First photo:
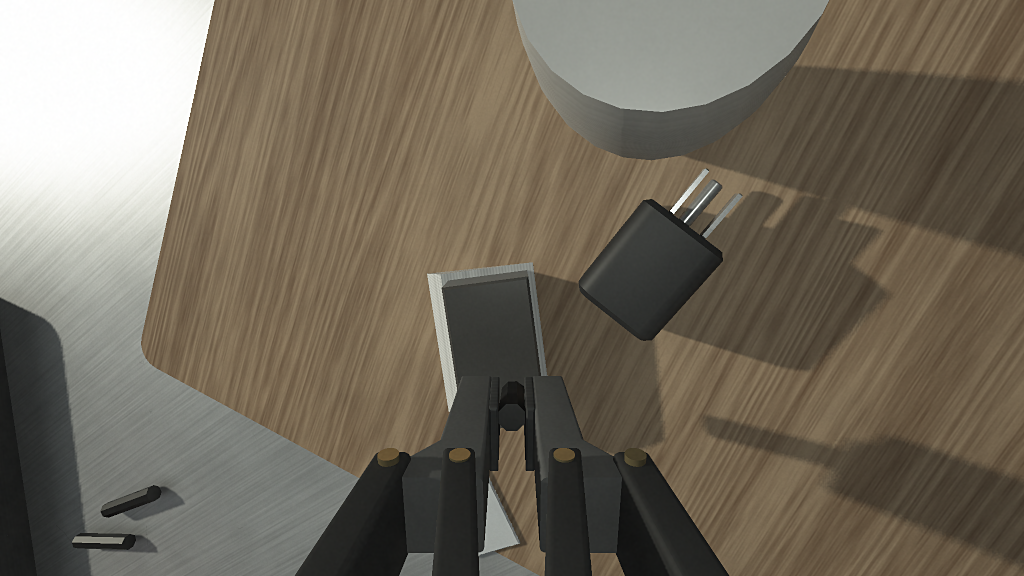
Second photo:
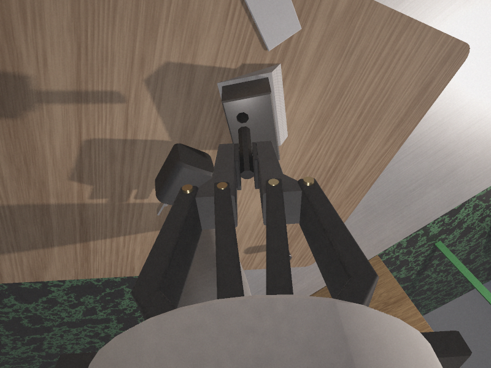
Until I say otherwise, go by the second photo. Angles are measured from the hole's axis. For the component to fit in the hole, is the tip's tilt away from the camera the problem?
No
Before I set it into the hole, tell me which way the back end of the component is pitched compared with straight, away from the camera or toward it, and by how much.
Away from the camera by 8.6°
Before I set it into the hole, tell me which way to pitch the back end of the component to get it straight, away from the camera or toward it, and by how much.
Toward the camera by 8.6°
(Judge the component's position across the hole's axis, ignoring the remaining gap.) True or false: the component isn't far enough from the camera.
False
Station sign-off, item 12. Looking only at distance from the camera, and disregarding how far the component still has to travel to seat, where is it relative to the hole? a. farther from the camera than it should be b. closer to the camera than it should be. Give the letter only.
a
